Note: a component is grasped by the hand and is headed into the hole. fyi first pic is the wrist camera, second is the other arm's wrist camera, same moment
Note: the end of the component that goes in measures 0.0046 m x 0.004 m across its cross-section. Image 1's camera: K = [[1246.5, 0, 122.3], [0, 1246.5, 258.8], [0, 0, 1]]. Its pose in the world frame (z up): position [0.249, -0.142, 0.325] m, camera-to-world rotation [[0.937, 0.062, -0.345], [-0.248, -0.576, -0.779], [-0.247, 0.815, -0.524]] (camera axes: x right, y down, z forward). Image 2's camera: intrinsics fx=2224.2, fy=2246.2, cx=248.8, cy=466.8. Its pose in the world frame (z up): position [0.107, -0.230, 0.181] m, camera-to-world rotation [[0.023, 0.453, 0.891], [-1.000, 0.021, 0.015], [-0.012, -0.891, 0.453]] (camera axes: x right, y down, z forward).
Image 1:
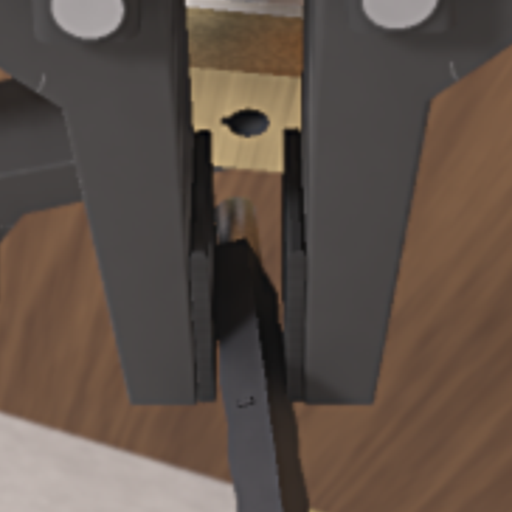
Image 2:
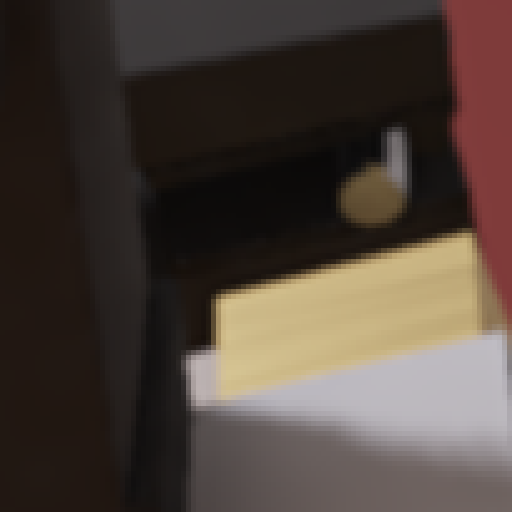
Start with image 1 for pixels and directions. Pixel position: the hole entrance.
[248, 123]

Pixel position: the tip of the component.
[234, 208]

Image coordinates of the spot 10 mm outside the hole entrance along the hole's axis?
[248, 200]

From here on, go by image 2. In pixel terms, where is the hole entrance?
[386, 357]

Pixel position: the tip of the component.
[371, 199]

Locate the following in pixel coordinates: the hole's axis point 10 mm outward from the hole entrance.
[378, 229]

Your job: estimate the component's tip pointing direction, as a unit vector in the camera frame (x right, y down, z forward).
[-0.03, 0.72, -0.70]

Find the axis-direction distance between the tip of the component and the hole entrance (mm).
11.2 mm

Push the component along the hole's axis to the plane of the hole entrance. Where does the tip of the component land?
[380, 342]

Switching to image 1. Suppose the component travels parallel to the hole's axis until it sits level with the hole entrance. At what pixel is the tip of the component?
[235, 122]

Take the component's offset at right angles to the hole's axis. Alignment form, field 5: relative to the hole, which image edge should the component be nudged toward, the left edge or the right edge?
Right edge

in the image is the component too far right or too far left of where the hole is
too far left

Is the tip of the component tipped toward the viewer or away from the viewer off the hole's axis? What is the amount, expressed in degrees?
toward, 0.7 degrees

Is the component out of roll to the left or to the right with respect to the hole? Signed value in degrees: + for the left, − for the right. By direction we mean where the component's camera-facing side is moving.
26.8

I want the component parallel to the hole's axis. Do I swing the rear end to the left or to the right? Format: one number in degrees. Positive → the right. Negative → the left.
-6.2

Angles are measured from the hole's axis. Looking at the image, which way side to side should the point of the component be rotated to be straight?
Right
